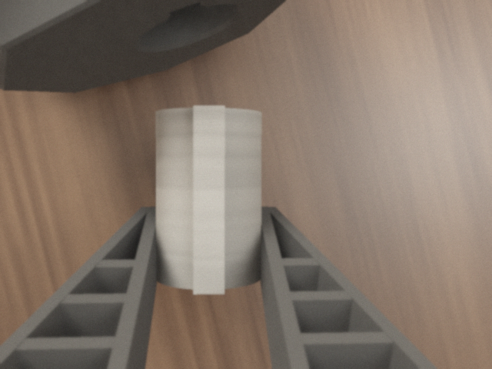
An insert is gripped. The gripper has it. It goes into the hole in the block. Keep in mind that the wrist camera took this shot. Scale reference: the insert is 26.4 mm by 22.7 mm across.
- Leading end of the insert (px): (209, 112)
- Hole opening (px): (189, 29)
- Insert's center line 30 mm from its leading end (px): (208, 251)
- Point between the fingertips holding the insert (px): (208, 229)
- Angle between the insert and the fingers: 68.4°
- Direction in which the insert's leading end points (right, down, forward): [0.00, -1.00, -0.04]
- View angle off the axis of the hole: 75.0°
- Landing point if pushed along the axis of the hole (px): (178, 28)

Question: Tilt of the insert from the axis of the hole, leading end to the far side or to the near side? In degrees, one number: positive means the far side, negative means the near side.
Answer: -1.0

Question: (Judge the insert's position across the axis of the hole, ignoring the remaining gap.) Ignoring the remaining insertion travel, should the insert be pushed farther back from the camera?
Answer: Yes.

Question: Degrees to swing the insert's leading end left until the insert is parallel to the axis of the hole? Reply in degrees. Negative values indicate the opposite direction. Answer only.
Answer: 19.8

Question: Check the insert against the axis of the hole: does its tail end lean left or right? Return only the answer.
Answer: Left
